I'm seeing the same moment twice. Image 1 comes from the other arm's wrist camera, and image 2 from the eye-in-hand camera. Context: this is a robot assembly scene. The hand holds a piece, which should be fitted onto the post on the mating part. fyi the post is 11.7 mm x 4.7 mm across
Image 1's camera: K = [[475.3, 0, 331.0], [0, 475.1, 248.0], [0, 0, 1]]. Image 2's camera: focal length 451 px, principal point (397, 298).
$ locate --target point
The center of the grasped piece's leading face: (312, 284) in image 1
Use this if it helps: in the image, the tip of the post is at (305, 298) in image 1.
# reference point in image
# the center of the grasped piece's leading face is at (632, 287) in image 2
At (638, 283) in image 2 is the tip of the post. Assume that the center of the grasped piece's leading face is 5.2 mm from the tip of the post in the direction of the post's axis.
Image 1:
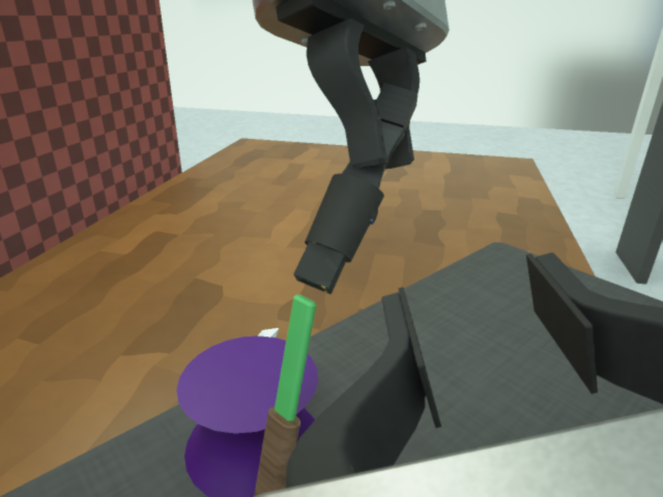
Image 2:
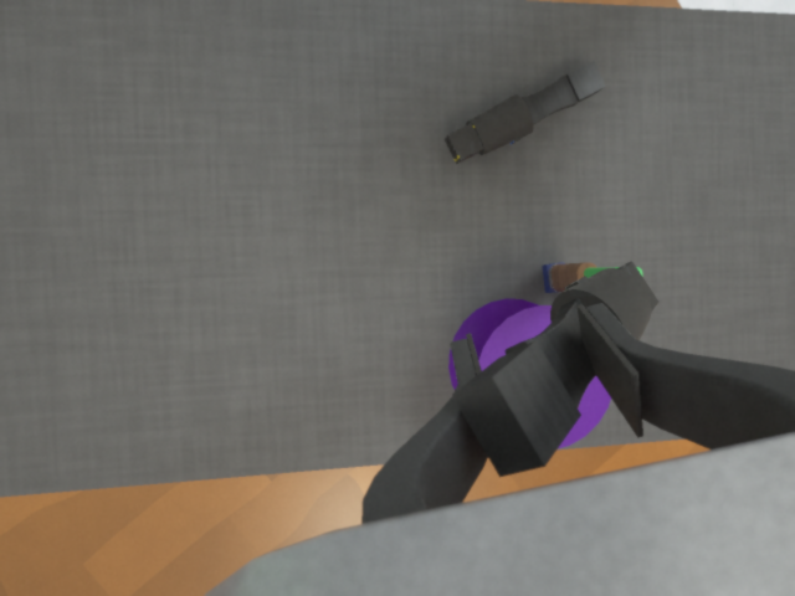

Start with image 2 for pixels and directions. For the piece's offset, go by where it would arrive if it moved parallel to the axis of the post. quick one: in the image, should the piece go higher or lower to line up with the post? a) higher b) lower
a

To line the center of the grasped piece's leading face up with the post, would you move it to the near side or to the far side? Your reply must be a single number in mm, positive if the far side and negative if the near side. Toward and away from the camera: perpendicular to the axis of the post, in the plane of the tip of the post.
4

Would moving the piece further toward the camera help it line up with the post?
No

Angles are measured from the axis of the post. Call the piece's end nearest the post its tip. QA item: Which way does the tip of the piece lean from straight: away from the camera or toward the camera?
The tip leans 32° away from the camera.

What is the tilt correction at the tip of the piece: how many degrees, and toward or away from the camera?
32° toward the camera

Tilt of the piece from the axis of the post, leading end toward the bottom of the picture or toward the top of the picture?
Up

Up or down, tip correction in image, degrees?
Down 15°

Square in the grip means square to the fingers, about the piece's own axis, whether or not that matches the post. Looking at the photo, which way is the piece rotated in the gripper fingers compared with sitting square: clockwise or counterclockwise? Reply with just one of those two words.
counterclockwise

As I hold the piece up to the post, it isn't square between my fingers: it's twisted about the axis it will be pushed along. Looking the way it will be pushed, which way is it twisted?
Counterclockwise

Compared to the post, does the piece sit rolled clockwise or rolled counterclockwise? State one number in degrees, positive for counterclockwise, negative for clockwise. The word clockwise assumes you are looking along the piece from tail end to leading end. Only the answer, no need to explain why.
26

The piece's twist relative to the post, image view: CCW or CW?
CCW
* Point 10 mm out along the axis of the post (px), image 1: (309, 276)
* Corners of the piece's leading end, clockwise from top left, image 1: (292, 274), (329, 289), (331, 295), (296, 280)
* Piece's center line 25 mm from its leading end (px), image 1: (335, 234)
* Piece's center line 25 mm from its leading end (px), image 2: (613, 307)
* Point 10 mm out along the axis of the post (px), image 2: (650, 283)
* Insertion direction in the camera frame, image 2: [0.12, -0.06, 0.99]
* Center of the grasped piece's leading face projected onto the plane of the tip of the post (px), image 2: (626, 287)
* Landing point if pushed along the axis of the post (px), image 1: (310, 296)

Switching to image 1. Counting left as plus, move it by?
2 mm

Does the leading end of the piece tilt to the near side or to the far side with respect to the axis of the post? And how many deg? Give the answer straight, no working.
32 degrees to the near side
